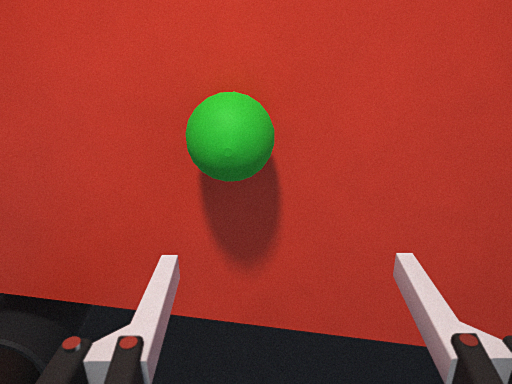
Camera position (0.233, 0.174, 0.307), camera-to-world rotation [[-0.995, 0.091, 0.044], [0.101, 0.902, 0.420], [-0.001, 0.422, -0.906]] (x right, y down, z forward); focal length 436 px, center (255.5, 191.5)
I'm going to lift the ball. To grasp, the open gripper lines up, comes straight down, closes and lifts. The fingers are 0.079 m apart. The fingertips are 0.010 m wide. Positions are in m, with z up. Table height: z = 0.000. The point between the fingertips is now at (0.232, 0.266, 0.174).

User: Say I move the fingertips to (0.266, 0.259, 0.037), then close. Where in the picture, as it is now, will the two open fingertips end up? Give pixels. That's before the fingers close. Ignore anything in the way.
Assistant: (159, 138) and (281, 137)

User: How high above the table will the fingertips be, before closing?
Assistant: 0.037 m

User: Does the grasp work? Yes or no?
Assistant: Yes

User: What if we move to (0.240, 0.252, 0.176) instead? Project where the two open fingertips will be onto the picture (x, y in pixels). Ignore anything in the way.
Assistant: (148, 237) and (374, 235)

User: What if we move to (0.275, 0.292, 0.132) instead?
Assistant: (113, 269) and (277, 267)

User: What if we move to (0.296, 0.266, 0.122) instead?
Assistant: (63, 216) and (227, 214)

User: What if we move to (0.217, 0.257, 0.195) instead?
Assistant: (207, 277) and (460, 274)
